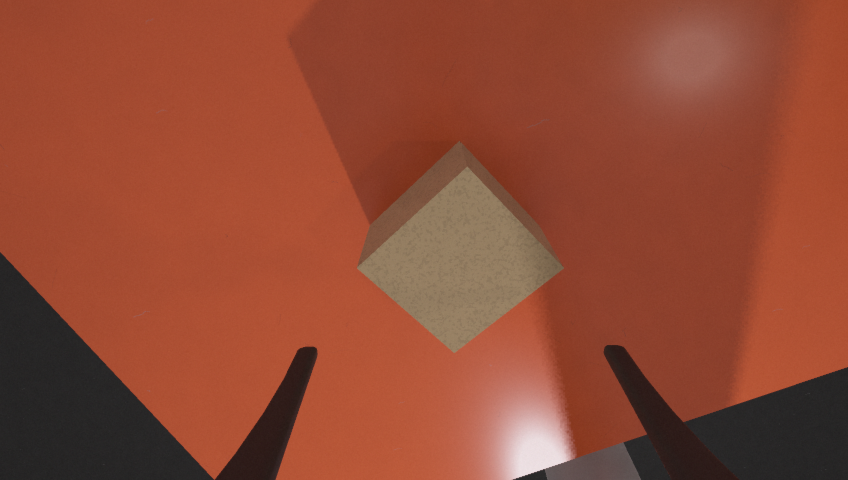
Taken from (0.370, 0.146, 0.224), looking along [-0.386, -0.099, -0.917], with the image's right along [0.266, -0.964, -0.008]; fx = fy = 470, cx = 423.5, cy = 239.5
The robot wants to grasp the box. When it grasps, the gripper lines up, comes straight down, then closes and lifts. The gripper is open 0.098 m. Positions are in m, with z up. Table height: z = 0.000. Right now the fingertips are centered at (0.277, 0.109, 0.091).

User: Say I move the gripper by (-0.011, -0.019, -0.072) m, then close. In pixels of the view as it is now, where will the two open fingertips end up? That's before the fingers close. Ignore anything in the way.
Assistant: (382, 288) and (580, 287)

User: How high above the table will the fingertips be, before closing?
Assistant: 0.020 m

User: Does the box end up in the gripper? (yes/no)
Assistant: no
